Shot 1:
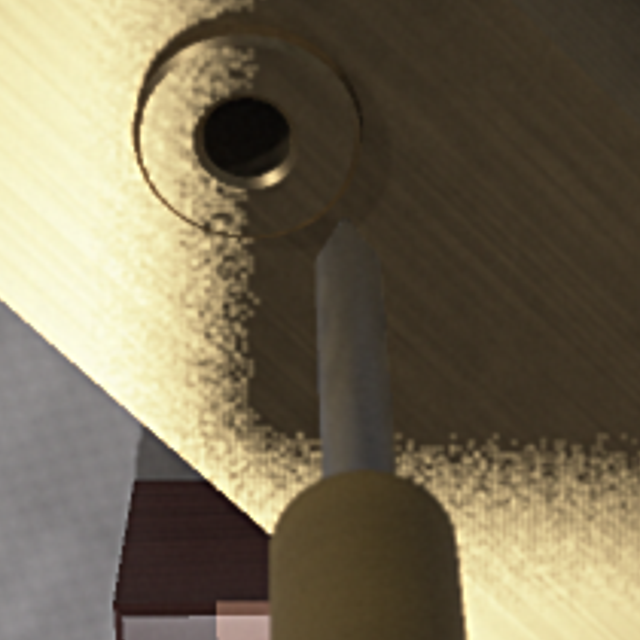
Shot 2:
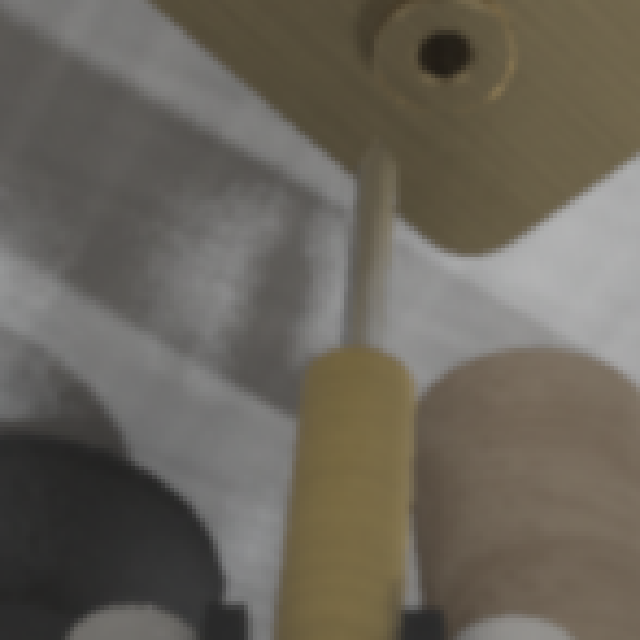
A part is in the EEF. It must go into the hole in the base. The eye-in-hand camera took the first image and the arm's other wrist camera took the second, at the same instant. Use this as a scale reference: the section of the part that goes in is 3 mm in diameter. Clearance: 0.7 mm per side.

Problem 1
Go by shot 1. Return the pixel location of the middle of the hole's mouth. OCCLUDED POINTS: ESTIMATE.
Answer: (246, 141)

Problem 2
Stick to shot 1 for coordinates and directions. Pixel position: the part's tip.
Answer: (345, 221)

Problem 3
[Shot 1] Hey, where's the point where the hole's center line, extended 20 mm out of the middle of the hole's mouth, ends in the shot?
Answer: (218, 347)

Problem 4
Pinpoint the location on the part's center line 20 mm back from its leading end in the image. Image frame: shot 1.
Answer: (358, 448)

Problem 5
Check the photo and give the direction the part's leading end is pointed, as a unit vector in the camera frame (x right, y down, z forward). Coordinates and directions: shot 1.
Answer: [-0.03, -0.40, 0.92]

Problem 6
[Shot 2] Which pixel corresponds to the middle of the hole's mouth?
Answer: (444, 58)

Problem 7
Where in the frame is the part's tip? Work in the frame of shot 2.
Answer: (379, 138)

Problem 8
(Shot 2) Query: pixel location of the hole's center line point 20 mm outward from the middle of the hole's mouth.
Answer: (455, 208)

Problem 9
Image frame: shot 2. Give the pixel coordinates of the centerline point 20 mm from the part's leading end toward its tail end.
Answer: (365, 311)

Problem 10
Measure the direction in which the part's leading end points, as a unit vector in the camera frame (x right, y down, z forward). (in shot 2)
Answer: [0.09, -0.57, 0.82]

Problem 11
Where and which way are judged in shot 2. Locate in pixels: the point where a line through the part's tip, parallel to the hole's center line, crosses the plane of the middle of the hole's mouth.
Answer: (378, 67)

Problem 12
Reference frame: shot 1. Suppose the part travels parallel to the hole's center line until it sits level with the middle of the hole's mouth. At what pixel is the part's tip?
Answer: (351, 125)

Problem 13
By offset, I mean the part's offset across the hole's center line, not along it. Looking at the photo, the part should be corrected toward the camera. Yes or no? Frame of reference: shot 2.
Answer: Yes

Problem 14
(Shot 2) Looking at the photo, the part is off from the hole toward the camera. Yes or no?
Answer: No

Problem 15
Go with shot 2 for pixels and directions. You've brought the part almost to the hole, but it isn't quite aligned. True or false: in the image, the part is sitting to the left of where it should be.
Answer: True

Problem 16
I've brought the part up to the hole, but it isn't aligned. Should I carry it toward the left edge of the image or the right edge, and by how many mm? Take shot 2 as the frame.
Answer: The right edge, 5.4 mm

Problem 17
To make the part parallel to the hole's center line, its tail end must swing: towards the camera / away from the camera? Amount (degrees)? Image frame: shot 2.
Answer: 0.7 deg towards

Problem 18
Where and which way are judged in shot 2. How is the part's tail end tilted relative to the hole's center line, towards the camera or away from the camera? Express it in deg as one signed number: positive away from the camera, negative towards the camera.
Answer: 0.7

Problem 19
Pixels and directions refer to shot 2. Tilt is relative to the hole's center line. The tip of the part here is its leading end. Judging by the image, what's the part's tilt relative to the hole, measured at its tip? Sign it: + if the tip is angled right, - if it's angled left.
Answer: 3.4°

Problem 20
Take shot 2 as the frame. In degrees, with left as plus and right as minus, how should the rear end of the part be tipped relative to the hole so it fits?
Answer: -3.4°
